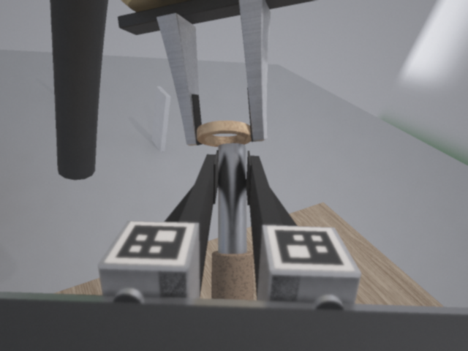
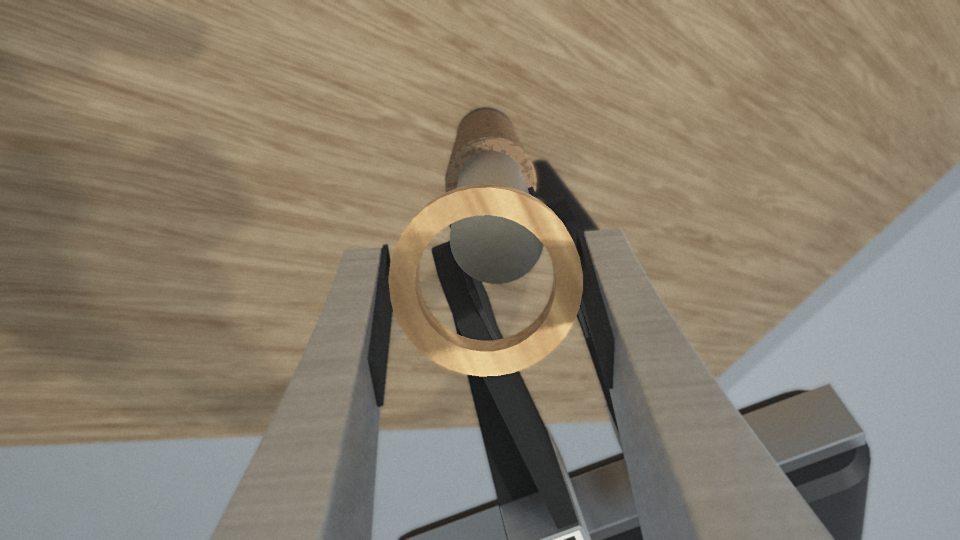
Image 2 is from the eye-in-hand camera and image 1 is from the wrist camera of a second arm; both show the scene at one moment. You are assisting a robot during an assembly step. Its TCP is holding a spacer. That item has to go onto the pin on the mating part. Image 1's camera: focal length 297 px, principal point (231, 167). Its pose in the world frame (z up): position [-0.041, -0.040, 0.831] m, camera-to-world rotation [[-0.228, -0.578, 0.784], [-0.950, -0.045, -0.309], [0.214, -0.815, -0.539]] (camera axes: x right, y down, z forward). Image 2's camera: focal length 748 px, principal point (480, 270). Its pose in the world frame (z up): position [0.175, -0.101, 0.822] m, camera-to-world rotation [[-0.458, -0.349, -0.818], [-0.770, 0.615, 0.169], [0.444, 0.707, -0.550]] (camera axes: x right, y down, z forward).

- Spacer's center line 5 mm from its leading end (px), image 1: (224, 130)

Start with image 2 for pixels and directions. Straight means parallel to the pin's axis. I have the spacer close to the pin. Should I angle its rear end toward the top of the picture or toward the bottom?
Bottom

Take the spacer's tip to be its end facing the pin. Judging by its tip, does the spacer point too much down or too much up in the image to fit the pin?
down
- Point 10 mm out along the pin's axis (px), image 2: (498, 255)
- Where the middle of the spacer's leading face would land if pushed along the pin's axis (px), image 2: (485, 272)

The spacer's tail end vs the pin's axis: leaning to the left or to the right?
Left

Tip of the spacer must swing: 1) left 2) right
1
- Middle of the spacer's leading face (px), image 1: (225, 139)
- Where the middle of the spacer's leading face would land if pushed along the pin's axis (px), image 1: (225, 144)
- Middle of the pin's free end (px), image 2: (497, 238)
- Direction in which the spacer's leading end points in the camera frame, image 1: [0.02, 0.98, -0.21]
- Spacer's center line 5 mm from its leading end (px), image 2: (485, 284)
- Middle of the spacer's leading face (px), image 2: (486, 276)
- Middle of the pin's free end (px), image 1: (231, 146)

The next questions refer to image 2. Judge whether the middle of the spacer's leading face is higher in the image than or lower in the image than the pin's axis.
Lower

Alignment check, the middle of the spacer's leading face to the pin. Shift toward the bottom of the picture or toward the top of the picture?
Up
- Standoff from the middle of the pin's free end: 2 mm
